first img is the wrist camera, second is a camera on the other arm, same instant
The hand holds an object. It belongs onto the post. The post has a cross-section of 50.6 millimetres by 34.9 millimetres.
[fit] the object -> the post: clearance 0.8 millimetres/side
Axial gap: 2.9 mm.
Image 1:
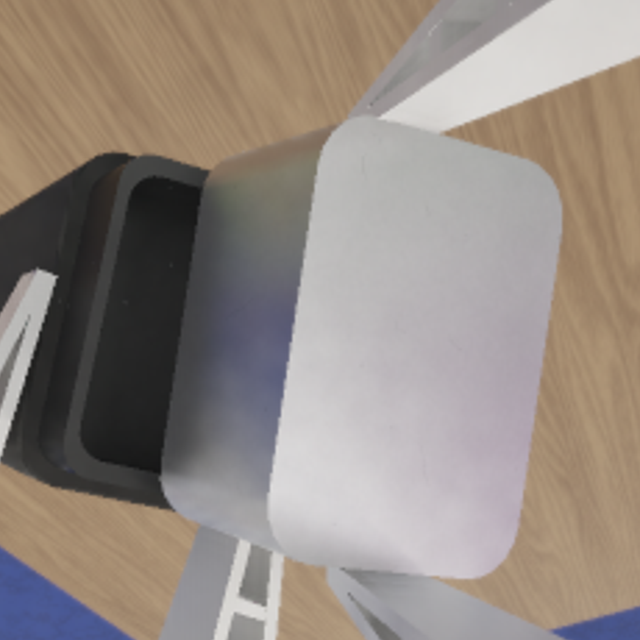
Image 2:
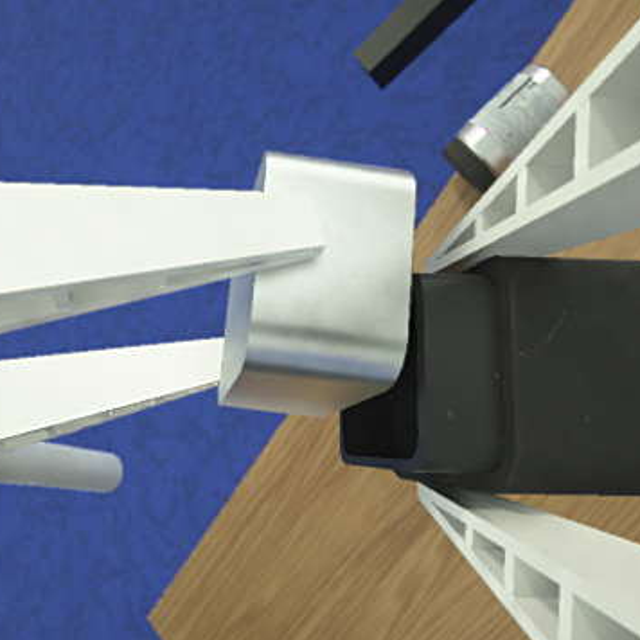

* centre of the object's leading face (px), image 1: (292, 349)
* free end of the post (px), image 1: (195, 334)
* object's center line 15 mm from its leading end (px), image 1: (362, 352)
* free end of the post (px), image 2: (373, 383)
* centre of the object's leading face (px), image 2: (357, 313)
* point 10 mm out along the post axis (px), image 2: (325, 382)
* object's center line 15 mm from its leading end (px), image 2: (288, 304)
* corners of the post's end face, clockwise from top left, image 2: (339, 326), (423, 264), (427, 474), (339, 463)
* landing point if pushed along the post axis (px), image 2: (371, 314)
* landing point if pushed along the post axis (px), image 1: (281, 349)
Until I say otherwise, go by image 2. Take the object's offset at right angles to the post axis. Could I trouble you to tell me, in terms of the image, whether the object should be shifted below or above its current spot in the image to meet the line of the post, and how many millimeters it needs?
Below, 15 mm
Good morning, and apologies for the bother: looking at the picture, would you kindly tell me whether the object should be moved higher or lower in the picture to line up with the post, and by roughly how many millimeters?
Lower, by 15 mm
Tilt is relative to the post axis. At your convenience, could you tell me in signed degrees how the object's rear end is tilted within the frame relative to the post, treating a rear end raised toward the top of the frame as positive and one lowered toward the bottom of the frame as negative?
+6°
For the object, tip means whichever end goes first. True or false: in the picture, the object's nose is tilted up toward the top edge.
False
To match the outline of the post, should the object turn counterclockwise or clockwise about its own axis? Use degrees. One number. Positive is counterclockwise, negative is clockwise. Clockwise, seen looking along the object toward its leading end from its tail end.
-4
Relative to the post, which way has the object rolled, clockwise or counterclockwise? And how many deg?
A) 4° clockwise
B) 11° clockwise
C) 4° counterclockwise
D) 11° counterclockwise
C
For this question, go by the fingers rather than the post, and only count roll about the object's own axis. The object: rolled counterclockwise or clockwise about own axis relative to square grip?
clockwise
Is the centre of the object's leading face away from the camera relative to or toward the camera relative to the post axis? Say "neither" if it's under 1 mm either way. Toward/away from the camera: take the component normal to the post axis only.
away
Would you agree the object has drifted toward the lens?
No
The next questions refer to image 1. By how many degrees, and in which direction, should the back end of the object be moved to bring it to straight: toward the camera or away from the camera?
5°, toward the camera
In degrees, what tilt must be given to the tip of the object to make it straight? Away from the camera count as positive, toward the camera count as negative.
+5°
